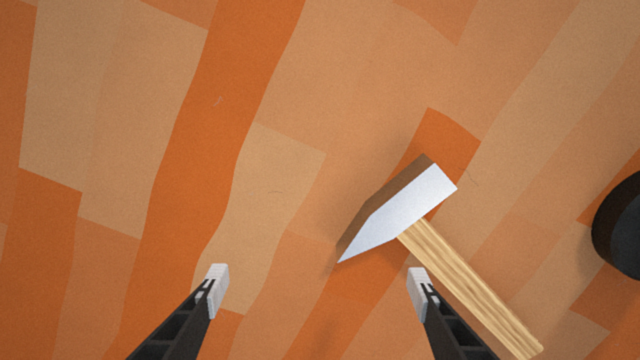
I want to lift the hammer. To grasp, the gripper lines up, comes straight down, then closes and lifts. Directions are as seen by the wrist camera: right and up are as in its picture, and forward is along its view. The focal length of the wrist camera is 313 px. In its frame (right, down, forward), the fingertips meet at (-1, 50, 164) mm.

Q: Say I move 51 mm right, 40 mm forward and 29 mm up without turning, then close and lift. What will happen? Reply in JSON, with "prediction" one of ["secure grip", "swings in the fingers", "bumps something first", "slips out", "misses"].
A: {"prediction": "misses"}
